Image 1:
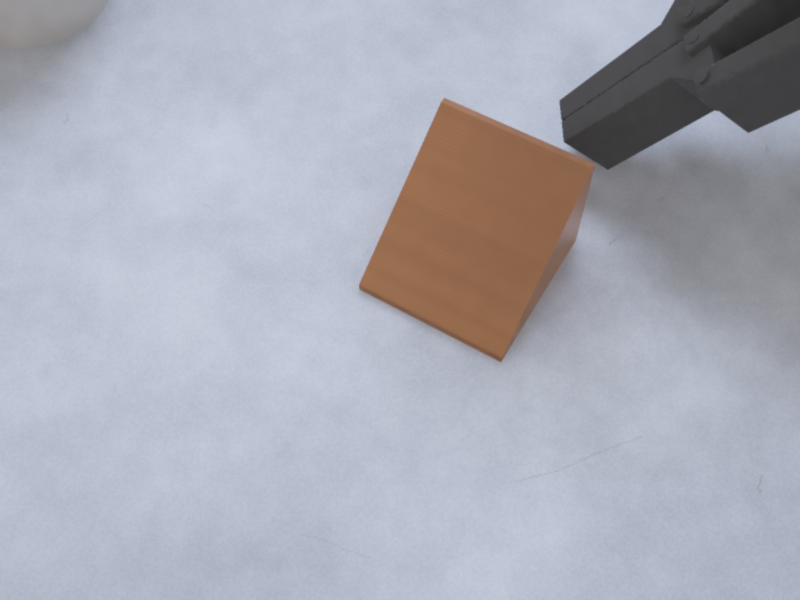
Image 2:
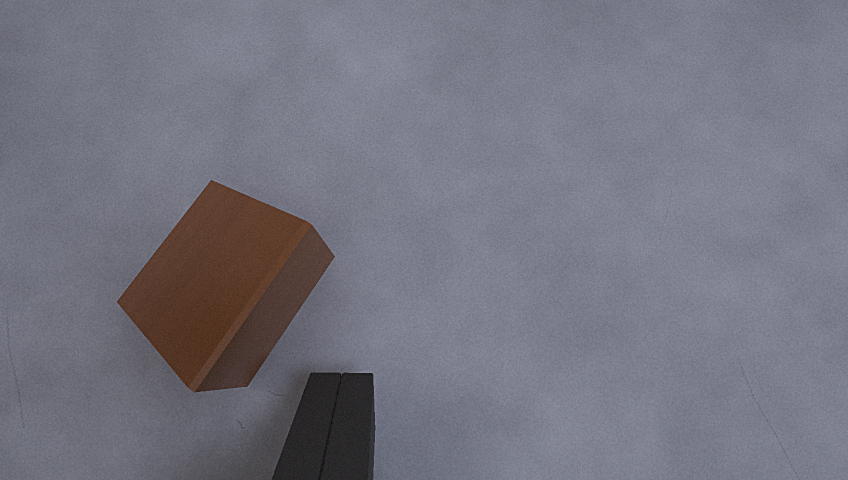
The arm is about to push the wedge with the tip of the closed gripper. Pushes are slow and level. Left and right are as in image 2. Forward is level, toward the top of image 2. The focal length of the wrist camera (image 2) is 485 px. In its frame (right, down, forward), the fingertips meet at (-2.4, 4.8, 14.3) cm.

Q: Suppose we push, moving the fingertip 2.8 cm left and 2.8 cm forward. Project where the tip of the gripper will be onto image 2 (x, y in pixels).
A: (254, 306)

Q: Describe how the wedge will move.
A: It slides along with almost no turn.
